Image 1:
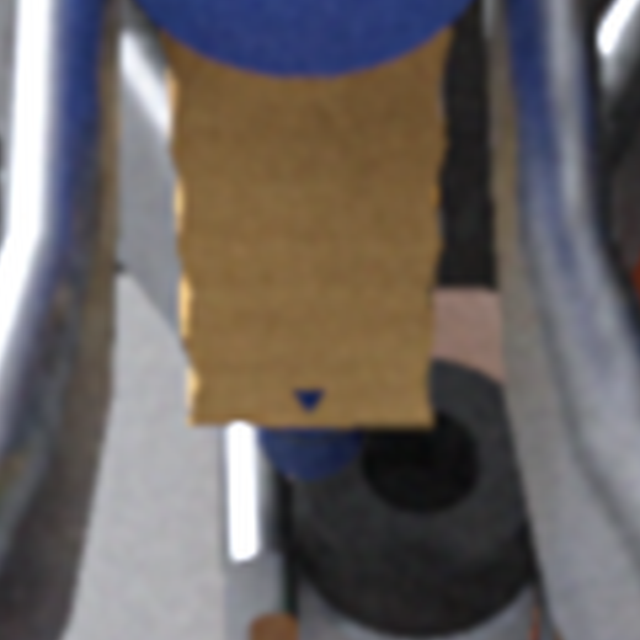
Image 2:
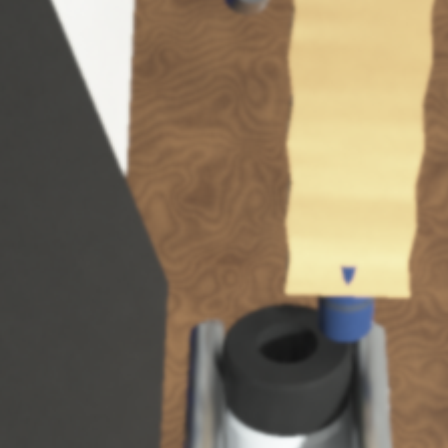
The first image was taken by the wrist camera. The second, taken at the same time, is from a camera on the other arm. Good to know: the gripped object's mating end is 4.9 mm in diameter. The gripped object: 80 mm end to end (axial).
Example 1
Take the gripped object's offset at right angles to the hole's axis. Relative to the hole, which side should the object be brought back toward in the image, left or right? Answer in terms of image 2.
Left

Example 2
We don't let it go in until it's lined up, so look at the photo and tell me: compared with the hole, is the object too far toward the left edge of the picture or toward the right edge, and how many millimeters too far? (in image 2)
Toward the right edge, 5.1 mm

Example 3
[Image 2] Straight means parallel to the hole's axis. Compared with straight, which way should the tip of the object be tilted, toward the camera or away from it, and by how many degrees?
Away from the camera, 2°

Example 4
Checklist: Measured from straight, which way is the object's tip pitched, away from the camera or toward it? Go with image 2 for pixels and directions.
The tip is pitched 2° toward the camera.

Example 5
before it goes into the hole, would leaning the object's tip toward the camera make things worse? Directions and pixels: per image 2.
yes
